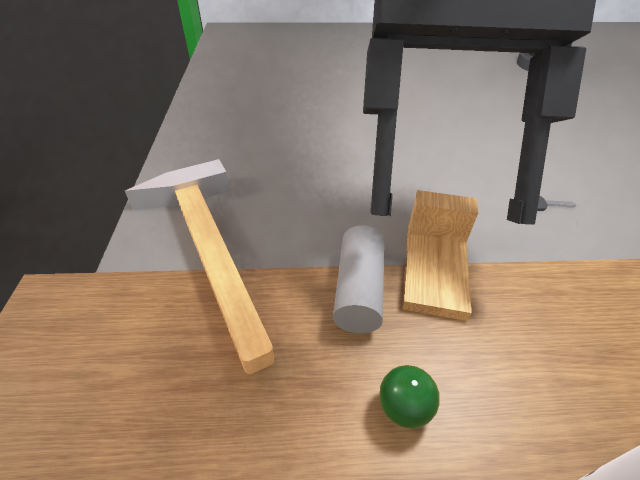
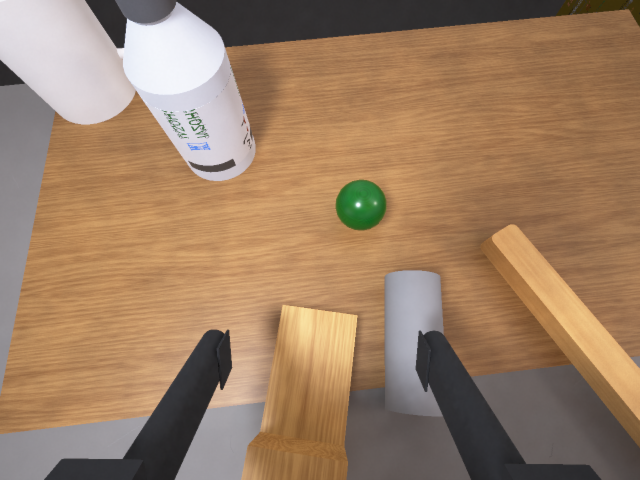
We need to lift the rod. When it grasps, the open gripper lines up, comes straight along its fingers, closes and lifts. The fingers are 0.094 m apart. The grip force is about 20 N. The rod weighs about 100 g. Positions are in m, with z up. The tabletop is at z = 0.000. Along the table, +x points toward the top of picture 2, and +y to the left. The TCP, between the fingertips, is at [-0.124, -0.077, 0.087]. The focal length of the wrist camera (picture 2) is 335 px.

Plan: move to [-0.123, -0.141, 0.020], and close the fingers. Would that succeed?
Yes.

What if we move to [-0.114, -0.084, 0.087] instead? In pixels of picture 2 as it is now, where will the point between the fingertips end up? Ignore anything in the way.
[336, 327]

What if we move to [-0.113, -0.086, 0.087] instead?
[340, 327]

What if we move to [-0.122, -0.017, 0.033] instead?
[233, 348]

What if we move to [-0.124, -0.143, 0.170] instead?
[566, 339]
